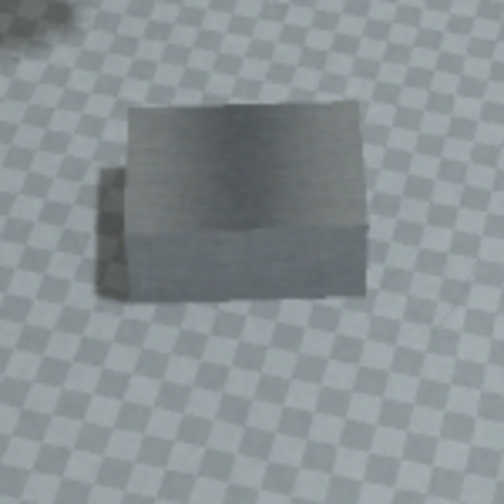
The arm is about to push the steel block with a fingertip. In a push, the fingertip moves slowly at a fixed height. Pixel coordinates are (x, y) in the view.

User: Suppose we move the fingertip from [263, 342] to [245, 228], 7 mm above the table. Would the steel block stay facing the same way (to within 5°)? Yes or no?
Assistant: Yes
